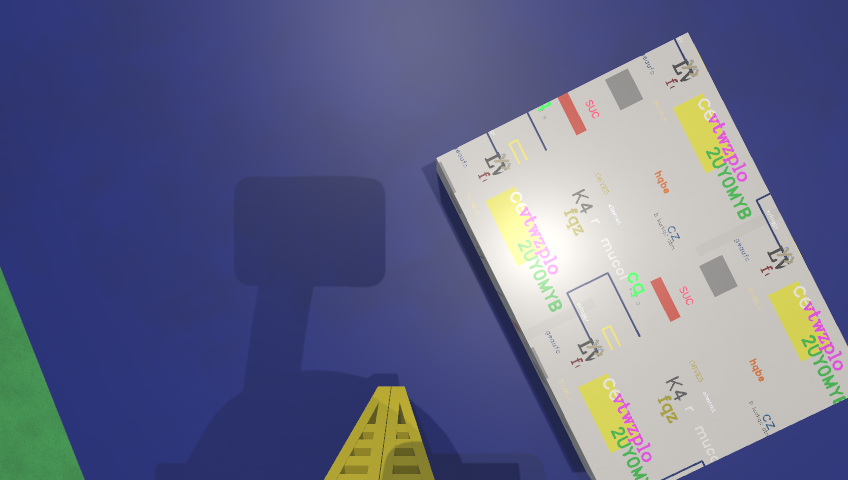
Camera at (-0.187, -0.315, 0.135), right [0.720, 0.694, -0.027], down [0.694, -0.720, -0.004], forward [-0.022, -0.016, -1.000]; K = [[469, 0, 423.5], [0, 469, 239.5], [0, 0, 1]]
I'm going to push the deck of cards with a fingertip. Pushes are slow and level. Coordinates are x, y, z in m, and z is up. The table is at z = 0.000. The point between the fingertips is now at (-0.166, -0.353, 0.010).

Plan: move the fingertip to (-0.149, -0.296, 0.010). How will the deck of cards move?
It slides along with almost no turn.
